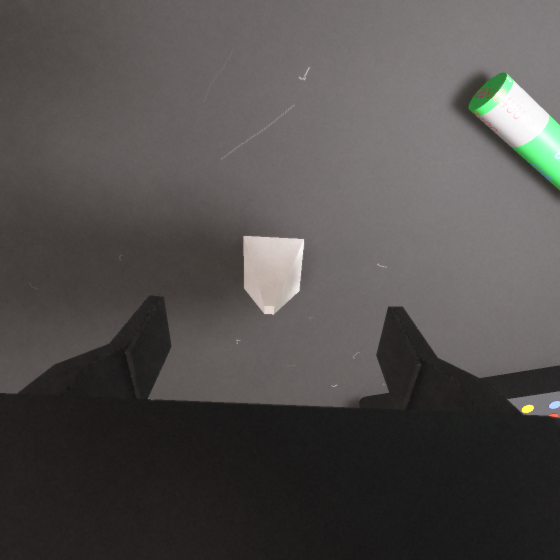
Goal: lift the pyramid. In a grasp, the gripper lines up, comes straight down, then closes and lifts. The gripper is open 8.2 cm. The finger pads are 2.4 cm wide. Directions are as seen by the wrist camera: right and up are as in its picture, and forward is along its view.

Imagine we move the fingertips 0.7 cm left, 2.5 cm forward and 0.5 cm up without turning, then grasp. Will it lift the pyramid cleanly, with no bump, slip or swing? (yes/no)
yes

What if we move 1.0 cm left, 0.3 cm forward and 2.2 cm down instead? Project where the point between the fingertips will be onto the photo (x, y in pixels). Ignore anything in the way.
(250, 383)

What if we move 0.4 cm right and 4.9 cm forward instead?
(283, 313)

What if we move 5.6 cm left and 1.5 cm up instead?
(129, 287)

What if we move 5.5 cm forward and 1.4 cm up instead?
(276, 287)
